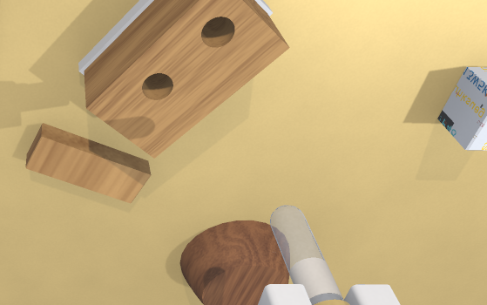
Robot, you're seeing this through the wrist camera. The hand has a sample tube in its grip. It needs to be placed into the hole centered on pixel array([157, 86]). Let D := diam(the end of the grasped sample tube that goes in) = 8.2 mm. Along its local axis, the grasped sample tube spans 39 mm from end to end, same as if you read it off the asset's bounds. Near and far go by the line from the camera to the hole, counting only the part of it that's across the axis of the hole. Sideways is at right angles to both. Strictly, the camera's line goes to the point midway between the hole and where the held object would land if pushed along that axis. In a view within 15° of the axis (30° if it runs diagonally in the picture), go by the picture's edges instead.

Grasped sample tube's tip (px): (282, 210)
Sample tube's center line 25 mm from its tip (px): (317, 290)
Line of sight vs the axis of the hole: 33°

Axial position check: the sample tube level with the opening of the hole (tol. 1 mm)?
No
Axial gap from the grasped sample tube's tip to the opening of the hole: 42.8 mm
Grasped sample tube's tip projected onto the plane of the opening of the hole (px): (241, 113)
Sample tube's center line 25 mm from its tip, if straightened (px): (317, 290)

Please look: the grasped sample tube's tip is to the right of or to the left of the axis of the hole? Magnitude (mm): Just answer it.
Right, 20.6 mm

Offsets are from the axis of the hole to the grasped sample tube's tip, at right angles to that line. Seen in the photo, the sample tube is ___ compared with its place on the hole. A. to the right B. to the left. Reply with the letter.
A

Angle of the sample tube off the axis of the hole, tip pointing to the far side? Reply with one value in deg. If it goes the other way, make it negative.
0

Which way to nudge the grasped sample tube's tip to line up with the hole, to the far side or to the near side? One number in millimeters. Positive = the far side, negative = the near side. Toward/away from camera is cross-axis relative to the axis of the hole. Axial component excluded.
-19.9

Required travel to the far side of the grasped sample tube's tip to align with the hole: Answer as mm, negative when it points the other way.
-19.9
